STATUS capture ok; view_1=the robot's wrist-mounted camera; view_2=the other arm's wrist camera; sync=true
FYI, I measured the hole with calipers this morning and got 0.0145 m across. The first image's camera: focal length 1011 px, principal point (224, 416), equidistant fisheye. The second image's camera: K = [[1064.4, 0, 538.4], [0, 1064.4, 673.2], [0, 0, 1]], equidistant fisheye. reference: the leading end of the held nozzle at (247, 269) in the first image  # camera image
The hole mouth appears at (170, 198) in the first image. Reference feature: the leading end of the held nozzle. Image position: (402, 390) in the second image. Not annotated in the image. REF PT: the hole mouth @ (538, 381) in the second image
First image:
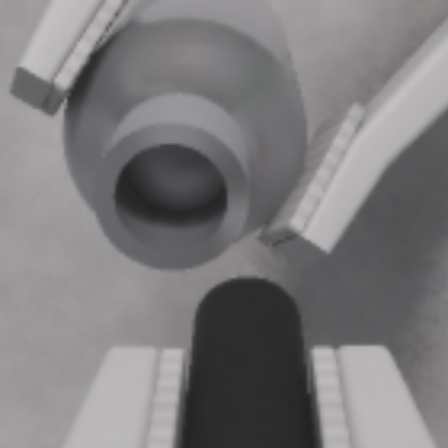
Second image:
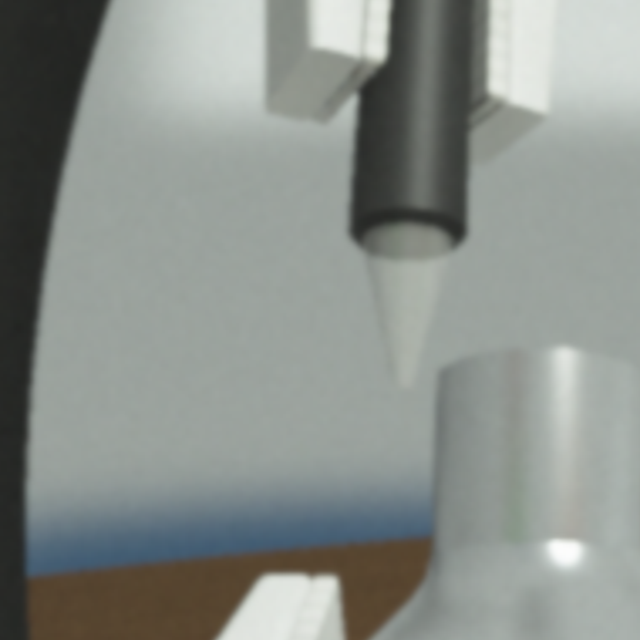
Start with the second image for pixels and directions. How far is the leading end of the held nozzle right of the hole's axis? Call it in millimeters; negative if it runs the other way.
-13.3

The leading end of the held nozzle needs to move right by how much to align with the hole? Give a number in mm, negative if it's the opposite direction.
13.3

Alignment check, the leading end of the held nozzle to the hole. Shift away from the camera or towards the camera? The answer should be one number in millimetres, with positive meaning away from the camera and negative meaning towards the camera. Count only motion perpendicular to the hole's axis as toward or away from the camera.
-3.8

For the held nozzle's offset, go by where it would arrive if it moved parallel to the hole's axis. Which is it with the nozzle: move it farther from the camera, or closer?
Move it closer to the camera, 3.8 mm.
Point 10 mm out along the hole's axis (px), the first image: (165, 224)
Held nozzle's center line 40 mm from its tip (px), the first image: (248, 428)
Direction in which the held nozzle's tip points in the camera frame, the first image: [0.02, -0.51, 0.86]
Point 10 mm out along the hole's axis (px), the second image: (538, 286)
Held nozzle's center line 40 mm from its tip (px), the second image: (416, 56)
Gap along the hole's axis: 0.1 mm
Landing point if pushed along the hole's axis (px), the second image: (402, 391)
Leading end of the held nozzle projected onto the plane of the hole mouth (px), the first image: (247, 269)
